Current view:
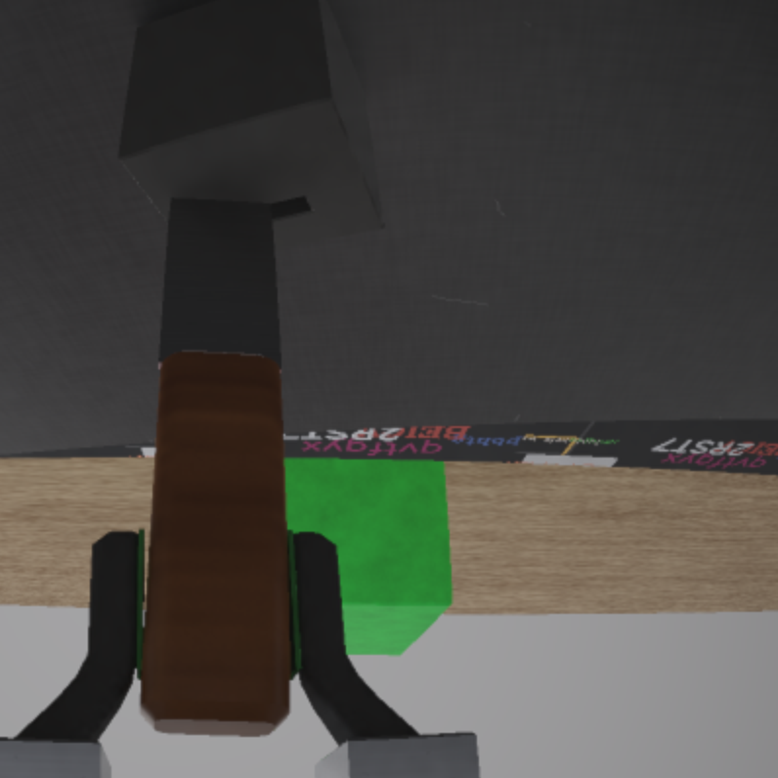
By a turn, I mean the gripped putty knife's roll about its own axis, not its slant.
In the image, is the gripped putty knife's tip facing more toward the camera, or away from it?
Away
